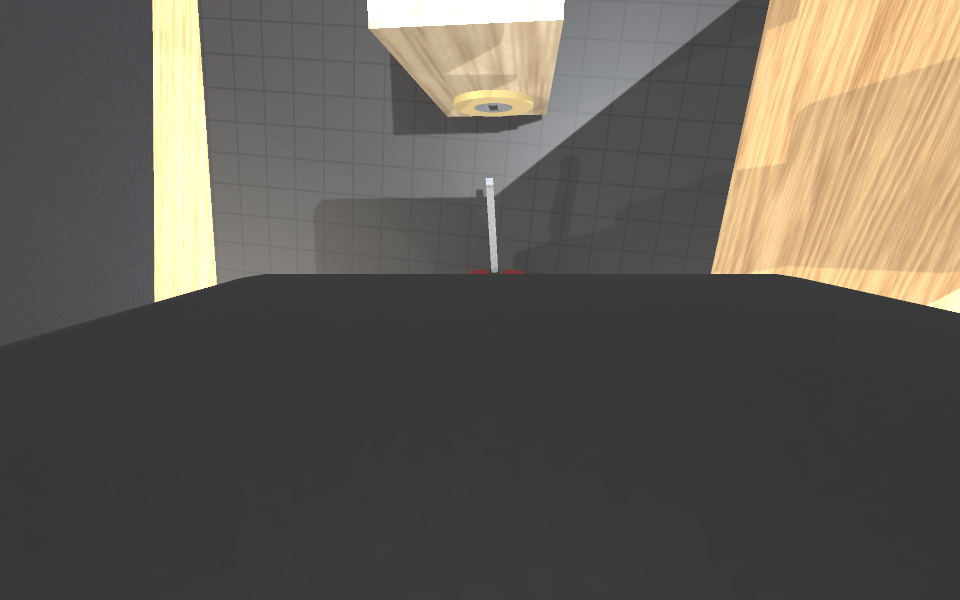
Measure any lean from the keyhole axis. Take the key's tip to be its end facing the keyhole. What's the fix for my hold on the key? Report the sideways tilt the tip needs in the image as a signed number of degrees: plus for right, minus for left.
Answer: 4°
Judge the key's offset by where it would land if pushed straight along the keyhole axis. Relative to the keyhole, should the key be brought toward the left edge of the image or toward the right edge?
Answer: It should be brought toward the right edge.
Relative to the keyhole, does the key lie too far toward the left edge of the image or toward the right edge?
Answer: It lies too far toward the left edge.
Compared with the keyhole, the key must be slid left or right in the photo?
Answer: Right
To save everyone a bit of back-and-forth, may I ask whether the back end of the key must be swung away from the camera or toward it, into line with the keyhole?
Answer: Toward
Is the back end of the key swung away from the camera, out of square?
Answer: Yes
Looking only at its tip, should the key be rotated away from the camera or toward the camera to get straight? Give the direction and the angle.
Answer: Away from the camera, 11°
